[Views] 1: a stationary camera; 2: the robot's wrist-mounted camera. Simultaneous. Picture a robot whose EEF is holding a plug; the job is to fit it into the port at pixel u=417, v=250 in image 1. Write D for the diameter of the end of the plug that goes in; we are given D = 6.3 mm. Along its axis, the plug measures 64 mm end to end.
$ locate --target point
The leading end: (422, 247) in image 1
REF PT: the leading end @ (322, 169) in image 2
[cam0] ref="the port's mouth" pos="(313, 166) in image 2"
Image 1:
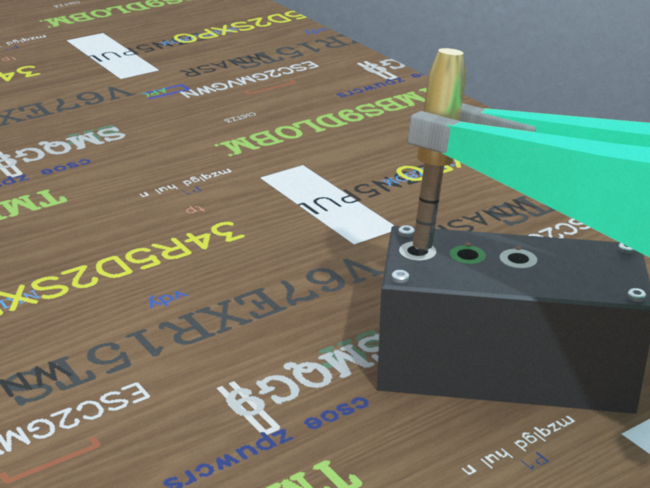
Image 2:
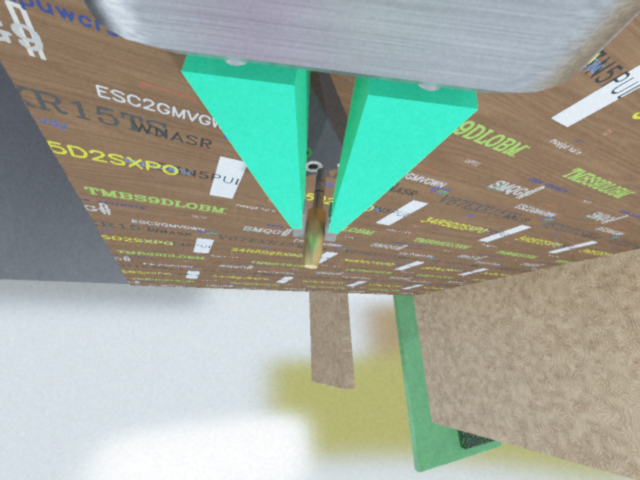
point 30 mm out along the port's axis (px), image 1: (422, 168)
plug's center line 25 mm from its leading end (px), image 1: (432, 174)
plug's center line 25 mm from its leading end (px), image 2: (318, 204)
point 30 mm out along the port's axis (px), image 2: (314, 208)
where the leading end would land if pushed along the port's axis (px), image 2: (321, 163)
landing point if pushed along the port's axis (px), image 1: (421, 261)
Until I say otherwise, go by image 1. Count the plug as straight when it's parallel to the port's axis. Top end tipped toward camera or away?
away
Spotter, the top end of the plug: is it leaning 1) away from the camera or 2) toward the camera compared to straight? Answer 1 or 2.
1
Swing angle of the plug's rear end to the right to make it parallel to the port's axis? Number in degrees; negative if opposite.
-4
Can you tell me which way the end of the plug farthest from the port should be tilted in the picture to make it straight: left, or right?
Left
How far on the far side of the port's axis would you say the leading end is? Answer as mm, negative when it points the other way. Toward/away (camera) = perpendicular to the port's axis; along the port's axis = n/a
-7
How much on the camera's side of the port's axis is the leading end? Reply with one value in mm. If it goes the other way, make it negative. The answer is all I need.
7
